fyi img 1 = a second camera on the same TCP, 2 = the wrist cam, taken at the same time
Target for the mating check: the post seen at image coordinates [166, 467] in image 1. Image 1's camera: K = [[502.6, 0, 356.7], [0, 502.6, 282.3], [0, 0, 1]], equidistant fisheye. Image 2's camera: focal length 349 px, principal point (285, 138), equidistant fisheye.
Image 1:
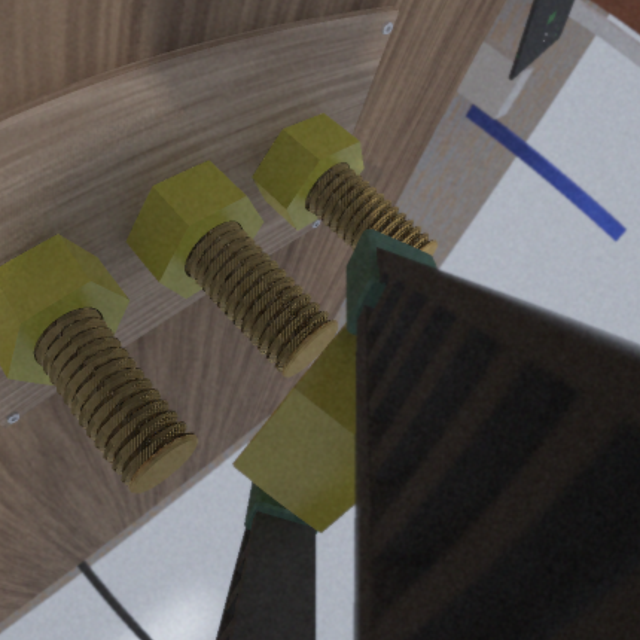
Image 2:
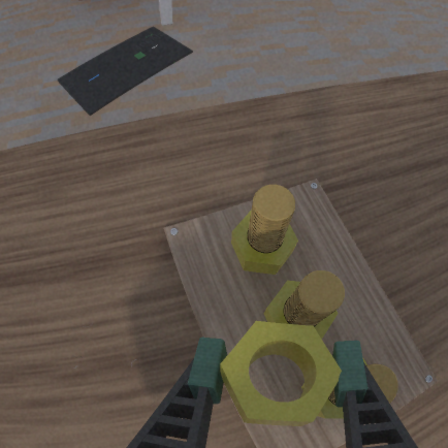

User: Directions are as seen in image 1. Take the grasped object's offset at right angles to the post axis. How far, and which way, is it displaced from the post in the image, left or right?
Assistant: 30 mm right

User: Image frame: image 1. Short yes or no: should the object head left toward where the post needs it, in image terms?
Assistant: Yes

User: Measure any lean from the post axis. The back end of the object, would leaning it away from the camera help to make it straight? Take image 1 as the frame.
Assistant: No

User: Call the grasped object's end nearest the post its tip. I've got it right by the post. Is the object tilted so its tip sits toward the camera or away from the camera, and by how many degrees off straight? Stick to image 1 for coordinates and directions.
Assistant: Tip toward the camera, 8°

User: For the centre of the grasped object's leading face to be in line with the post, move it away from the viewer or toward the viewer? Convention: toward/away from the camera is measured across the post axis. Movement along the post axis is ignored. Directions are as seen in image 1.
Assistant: away

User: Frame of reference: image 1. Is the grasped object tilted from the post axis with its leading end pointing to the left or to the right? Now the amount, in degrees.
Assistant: 8° left

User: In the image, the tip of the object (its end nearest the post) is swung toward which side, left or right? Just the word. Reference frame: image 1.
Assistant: left
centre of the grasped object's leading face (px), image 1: (300, 380)
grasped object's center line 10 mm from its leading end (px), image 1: (348, 417)
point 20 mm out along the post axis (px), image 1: (228, 537)
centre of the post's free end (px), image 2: (376, 386)
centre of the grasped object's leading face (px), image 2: (275, 381)
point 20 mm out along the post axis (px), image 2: (399, 385)
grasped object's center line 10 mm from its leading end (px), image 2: (279, 375)
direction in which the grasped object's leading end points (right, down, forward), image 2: [-0.17, 0.78, 0.61]
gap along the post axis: 11 mm
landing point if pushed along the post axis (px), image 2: (271, 381)
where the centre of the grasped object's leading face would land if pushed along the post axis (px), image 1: (258, 335)
